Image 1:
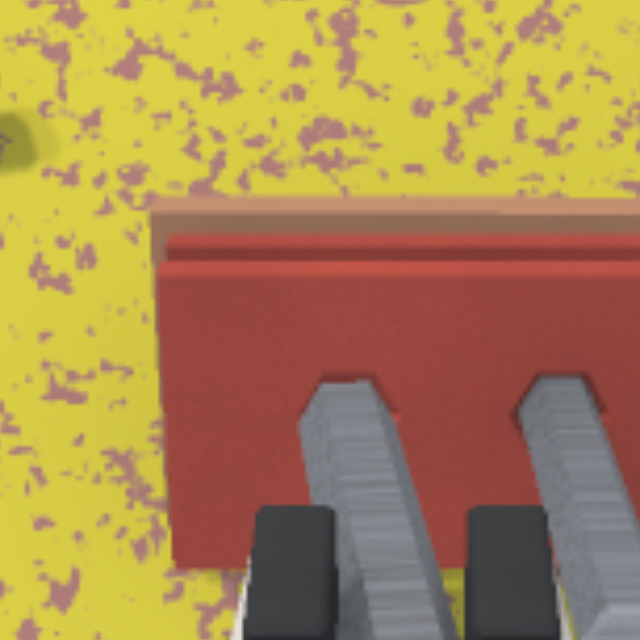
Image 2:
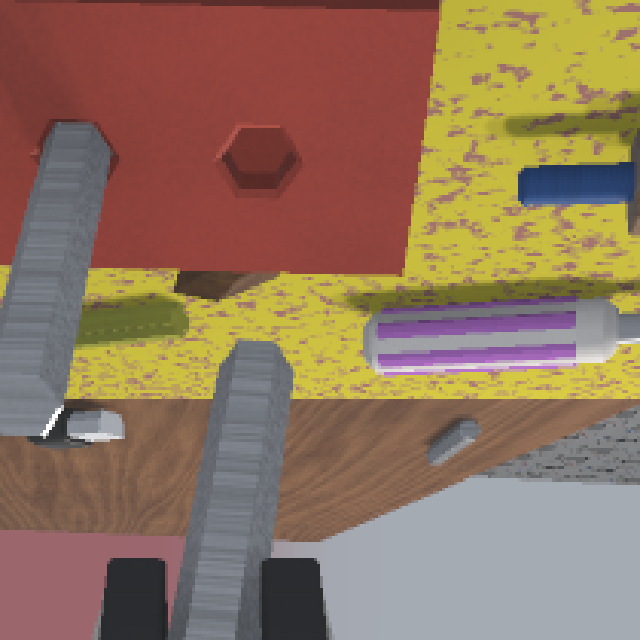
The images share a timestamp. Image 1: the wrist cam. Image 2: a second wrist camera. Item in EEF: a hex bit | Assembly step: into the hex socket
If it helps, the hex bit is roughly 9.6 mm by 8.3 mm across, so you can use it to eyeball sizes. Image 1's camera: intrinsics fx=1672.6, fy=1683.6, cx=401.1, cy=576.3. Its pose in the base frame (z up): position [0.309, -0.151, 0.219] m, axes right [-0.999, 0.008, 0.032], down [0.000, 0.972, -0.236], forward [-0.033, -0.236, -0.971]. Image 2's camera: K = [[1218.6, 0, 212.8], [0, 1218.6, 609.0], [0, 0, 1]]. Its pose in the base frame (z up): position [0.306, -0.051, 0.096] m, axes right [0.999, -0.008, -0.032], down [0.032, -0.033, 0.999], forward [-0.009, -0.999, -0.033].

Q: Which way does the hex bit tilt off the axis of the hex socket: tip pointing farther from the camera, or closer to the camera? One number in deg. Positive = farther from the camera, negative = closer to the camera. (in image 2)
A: 0
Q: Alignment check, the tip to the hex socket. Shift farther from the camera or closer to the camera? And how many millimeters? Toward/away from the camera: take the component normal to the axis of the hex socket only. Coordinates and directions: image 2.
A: 11.8 mm closer
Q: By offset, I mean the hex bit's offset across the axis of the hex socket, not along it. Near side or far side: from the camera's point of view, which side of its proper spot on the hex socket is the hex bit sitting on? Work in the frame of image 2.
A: Far side
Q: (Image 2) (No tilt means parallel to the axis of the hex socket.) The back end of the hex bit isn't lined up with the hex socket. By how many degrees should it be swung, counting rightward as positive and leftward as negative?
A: +5°
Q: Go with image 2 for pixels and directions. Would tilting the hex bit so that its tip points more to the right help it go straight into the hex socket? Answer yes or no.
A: no
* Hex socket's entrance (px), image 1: [349, 416]
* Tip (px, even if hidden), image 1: [345, 419]
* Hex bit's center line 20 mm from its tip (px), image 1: [365, 503]
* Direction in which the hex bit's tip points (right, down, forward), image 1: [-0.12, -0.46, 0.88]
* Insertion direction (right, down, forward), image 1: [-0.03, -0.46, 0.89]
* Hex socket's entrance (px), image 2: [258, 162]
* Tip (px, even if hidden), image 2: [257, 365]
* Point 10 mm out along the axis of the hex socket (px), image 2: [258, 198]
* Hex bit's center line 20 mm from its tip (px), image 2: [241, 467]
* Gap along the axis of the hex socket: 30.6 mm
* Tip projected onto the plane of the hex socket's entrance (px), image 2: [258, 239]
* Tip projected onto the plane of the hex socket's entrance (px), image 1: [344, 320]
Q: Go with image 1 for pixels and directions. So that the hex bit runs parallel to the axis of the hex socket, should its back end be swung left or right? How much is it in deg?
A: 5° left
